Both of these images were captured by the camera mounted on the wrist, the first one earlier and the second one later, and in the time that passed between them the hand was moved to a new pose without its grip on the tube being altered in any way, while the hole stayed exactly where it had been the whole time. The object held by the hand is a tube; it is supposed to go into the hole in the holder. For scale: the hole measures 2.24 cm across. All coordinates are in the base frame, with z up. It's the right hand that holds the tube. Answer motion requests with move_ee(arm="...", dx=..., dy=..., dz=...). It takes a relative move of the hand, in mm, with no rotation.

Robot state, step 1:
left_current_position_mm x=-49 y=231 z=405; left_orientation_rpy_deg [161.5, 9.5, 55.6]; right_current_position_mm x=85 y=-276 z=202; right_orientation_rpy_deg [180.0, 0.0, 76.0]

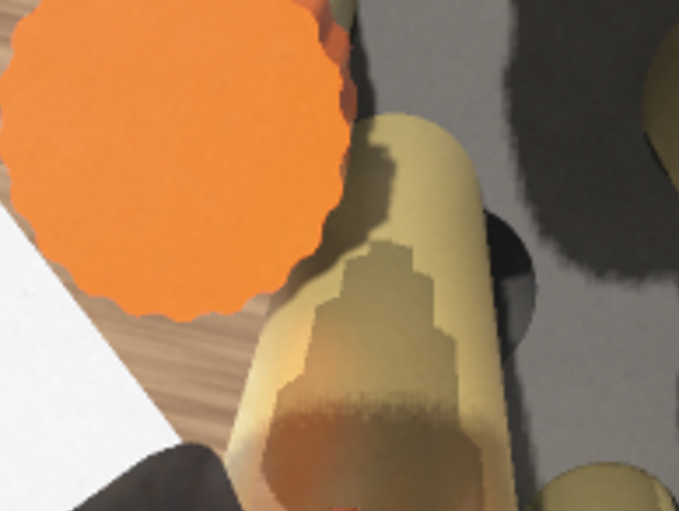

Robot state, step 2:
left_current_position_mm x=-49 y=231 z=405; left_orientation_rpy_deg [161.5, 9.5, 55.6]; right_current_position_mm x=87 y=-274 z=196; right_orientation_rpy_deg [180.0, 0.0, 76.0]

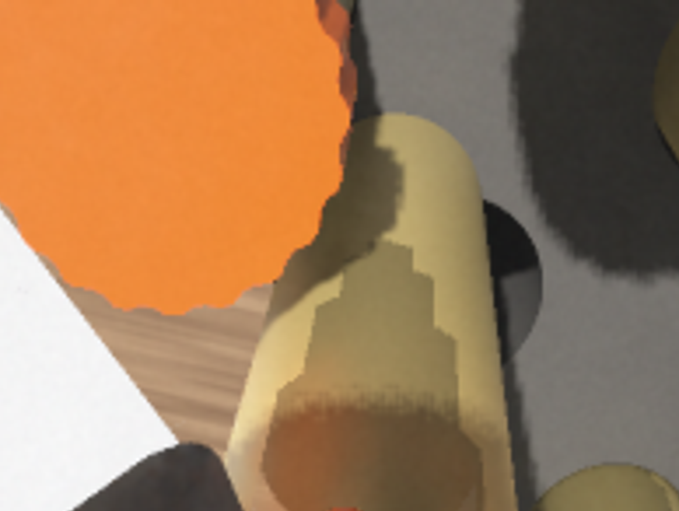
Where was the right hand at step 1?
x=85 y=-276 z=202
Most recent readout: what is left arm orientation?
[161.5, 9.5, 55.6]
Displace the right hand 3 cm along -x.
move_ee(arm="right", dx=-30, dy=0, dz=0)
